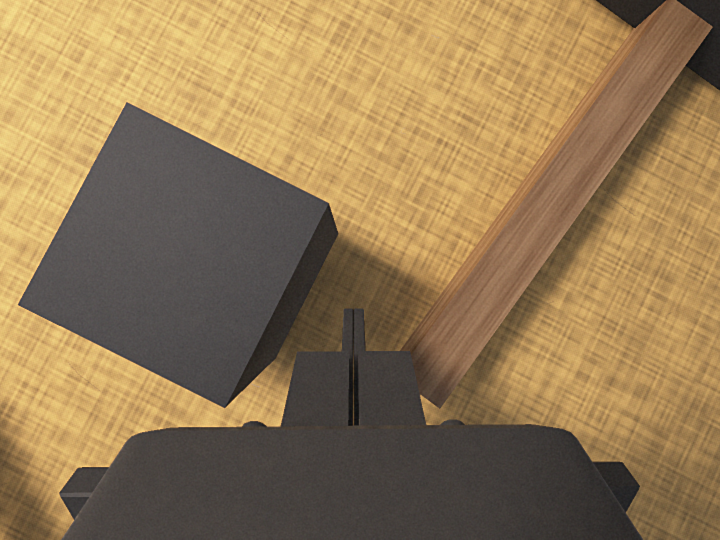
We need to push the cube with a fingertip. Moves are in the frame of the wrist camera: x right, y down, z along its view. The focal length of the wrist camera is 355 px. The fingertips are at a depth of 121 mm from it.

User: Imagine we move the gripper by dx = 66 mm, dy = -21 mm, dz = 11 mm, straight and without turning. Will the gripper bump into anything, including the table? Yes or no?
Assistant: No

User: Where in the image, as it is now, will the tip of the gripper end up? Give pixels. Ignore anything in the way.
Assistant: (530, 270)

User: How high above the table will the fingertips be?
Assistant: 35 mm

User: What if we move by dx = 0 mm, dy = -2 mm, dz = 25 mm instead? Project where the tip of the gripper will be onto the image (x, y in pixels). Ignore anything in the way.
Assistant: (354, 316)

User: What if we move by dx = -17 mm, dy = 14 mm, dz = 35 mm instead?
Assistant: (315, 350)
